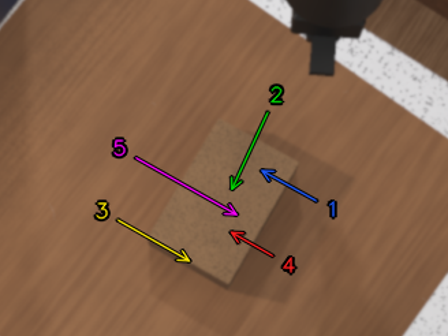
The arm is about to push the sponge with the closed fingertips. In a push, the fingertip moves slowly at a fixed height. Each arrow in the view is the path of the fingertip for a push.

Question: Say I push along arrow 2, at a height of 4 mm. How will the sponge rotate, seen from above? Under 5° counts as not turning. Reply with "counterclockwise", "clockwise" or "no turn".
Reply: no turn
